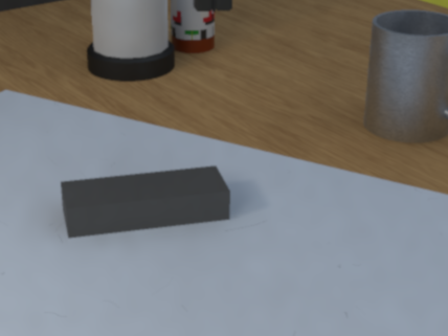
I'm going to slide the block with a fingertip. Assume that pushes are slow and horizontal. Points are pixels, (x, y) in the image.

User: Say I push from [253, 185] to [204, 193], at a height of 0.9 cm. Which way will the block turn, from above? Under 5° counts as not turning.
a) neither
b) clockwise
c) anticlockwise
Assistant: a

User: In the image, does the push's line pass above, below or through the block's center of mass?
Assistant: Through it

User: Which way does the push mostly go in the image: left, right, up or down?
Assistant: left
